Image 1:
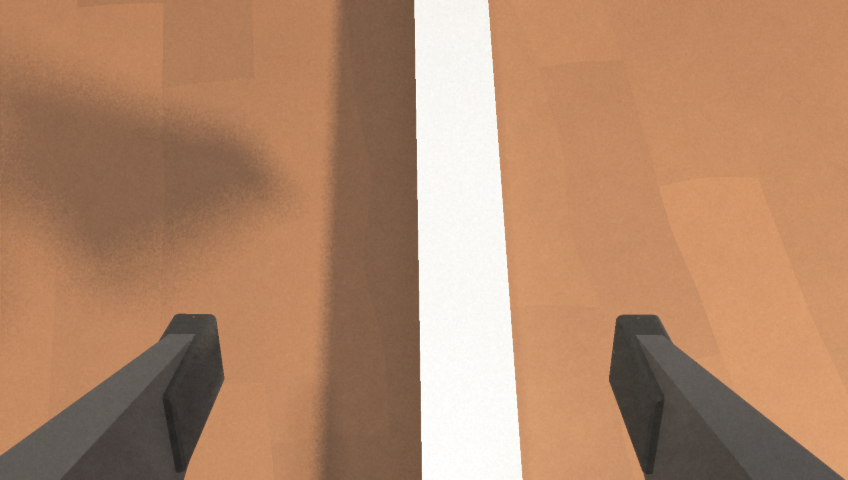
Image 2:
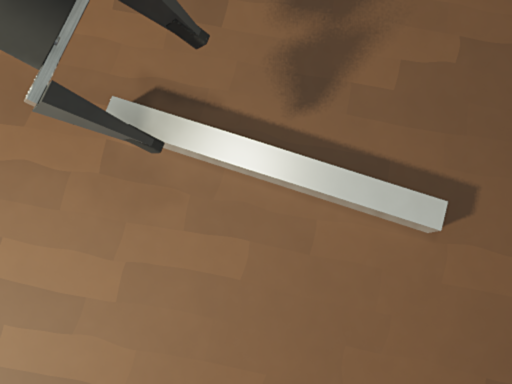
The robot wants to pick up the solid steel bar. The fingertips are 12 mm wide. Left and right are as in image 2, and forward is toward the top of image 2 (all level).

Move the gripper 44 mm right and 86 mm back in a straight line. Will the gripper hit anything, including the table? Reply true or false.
false
